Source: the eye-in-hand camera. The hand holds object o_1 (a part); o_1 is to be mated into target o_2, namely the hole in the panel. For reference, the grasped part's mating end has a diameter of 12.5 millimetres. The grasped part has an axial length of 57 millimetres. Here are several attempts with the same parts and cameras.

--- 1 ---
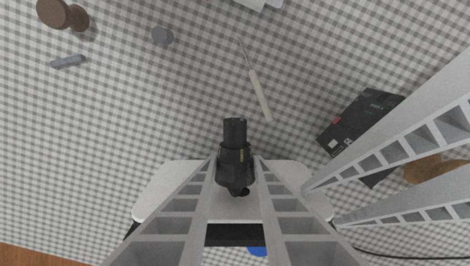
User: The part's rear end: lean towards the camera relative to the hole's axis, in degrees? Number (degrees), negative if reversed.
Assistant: -4
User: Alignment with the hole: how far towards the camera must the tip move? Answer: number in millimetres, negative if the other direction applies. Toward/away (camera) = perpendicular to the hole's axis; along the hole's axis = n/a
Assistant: -5.6
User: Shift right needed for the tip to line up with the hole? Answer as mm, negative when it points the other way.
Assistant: 4.8
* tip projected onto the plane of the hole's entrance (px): (234, 195)

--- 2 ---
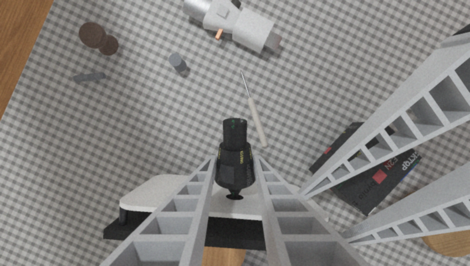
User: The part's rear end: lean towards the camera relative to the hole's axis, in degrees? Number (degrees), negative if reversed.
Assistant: 18
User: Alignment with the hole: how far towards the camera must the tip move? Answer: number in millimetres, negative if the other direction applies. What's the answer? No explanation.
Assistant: -0.2
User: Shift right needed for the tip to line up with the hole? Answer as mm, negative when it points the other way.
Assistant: 0.0
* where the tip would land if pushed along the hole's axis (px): (234, 197)
